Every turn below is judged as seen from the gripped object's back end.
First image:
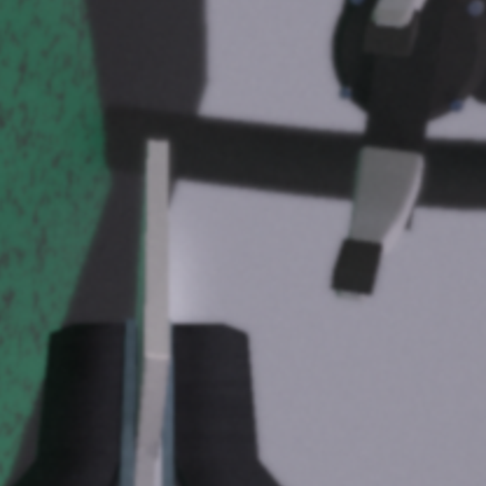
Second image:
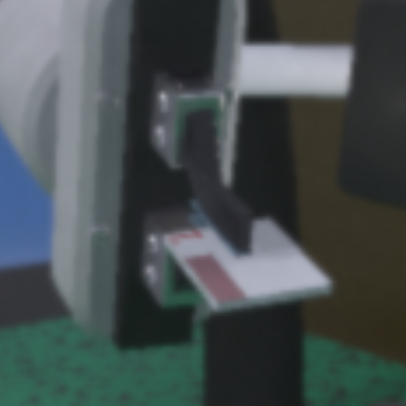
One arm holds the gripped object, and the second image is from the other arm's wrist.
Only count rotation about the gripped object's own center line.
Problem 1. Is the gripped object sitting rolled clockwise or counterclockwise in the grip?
clockwise
